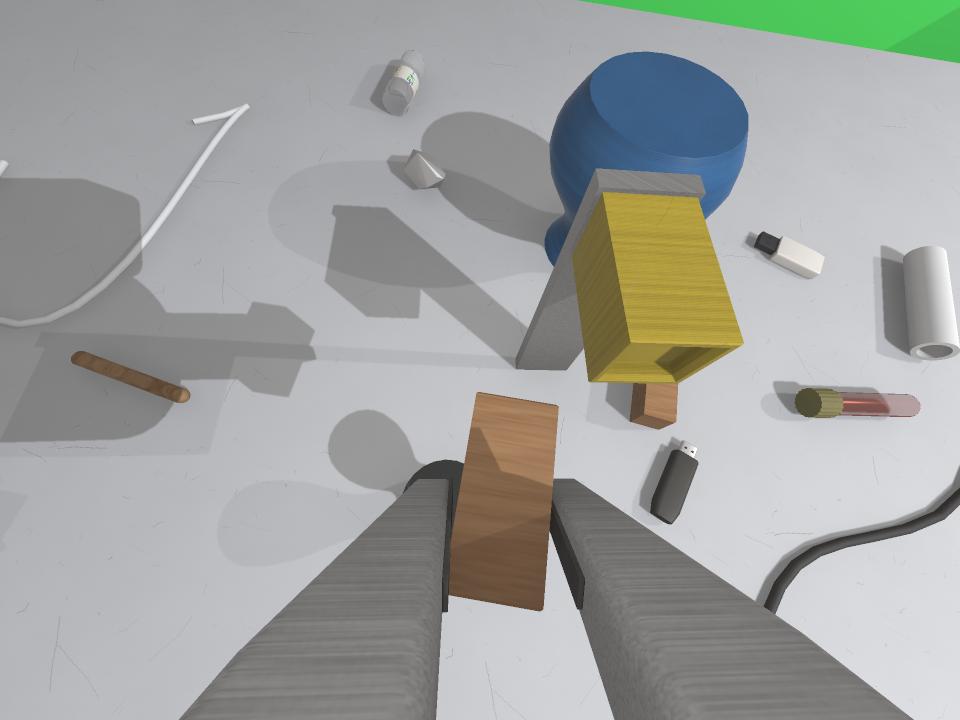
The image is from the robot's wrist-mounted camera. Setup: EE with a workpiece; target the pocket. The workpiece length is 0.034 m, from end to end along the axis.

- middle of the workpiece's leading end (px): (512, 409)
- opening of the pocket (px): (657, 366)
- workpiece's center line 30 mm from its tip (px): (491, 570)
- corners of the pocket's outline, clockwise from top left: (604, 378), (638, 348), (720, 350), (673, 380)
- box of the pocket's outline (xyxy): [604, 348, 720, 380]
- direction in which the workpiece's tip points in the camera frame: [0.16, -0.90, 0.41]
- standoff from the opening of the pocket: 12.1 mm
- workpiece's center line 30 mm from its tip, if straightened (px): (519, 572)
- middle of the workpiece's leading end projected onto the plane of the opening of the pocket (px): (510, 356)
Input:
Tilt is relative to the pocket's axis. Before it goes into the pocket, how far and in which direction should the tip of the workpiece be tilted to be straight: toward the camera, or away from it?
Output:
4° toward the camera
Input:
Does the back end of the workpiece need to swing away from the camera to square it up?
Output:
Yes
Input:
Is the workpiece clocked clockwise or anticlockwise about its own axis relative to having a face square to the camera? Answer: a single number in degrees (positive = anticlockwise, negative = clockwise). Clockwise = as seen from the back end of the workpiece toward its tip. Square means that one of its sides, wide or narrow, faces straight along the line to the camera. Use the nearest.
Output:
-5
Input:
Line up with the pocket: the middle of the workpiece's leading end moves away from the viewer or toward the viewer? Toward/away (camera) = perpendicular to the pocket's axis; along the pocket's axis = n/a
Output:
away
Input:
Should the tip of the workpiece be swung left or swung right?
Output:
It should be swung left.
